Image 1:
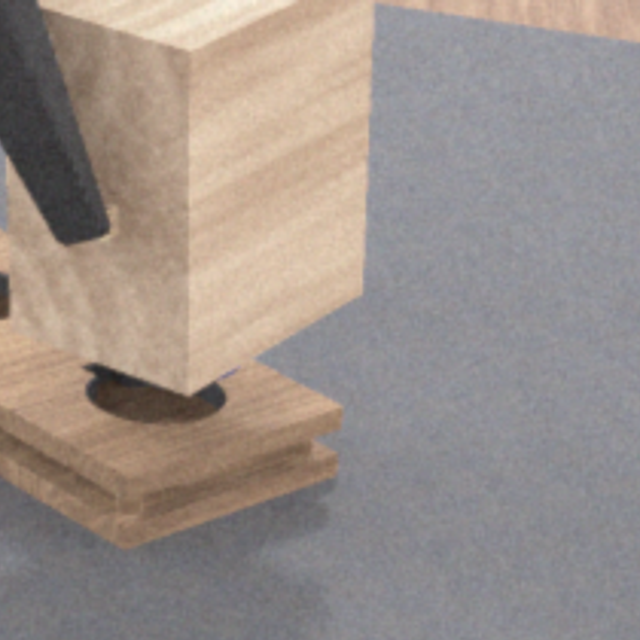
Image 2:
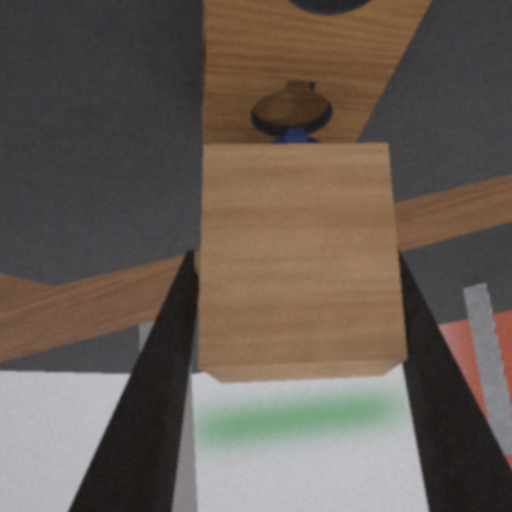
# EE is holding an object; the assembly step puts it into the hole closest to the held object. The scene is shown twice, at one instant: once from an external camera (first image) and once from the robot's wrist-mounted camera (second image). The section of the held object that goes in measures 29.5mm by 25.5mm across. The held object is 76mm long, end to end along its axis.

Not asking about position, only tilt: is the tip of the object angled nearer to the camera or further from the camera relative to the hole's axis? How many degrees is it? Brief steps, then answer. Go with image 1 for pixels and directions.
If it were straight, the object would be seen about 66° from end-on
It's seen about 63° from end-on
Its tail end leans 66 - 63 = 3° nearer to the camera, so its tip points further from the camera
Answer: further, 3°
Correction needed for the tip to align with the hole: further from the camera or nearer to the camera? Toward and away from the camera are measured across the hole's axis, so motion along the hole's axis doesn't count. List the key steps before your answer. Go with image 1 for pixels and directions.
Image 1: tip at (189, 360), hole at (155, 393)
Image 2: tip at (296, 151), hole at (291, 115)
Let g be the gap along the axis, d the offset away from image 1's camera, and s the offset to the right in image 1
s ≈ 6.0 mm
In image 1 it looks 6.8 mm out along the axis: 0.91 g + 0.42 d = 6.8
In image 2 it looks 0.1 mm across the axis (right is positive): 0.83 d + 0.55 s = 0.1
Solving: g = 9.3 mm, d = -3.9 mm
Answer: further
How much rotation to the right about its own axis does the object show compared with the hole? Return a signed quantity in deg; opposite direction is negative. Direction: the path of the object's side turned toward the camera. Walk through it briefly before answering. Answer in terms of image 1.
Across its tip, its midline runs from (141, 343) to (237, 377)
Matched to the hole, that would run from (149, 339) to (229, 381)
So it's rolled about 11° to the right
Answer: 11
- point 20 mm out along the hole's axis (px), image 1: (161, 298)
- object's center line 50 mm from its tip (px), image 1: (190, 116)
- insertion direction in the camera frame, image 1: [-0.08, 0.85, 0.51]
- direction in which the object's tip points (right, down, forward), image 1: [-0.02, 0.83, 0.55]
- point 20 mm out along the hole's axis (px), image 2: (297, 169)
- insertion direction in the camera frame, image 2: [-0.12, -0.96, 0.26]
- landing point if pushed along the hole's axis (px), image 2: (293, 127)
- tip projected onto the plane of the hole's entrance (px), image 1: (186, 404)
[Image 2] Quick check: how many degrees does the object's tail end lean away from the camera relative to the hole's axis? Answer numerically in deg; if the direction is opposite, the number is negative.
-1
